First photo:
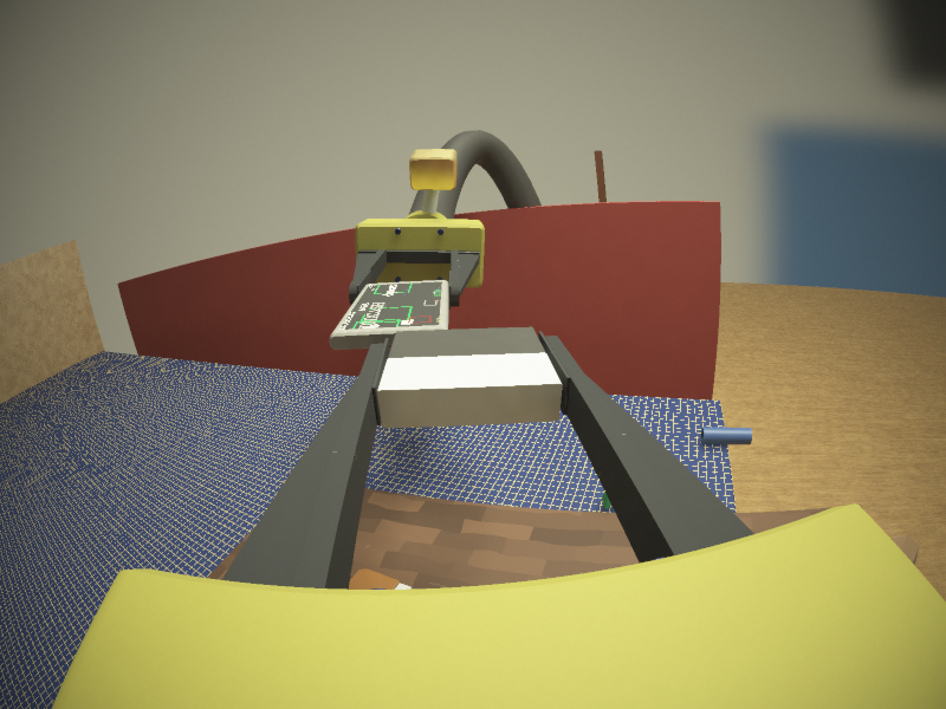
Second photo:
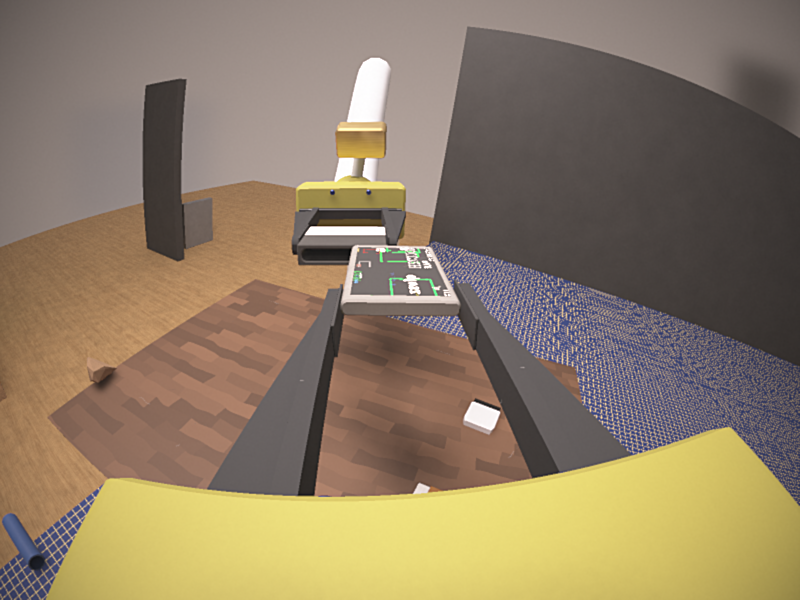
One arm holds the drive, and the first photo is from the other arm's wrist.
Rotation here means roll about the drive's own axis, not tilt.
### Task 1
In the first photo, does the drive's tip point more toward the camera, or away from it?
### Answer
Toward
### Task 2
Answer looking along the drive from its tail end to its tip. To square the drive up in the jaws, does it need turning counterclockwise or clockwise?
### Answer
Counterclockwise
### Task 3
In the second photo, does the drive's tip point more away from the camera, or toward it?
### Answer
Away
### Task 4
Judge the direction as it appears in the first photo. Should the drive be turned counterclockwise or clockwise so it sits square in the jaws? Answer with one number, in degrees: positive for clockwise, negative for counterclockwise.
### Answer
4
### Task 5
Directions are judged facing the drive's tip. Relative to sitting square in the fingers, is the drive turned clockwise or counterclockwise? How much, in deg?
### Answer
Counterclockwise, 4°
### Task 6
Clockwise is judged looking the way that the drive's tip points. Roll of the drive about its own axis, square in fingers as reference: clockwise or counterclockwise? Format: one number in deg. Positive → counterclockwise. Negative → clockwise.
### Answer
-4
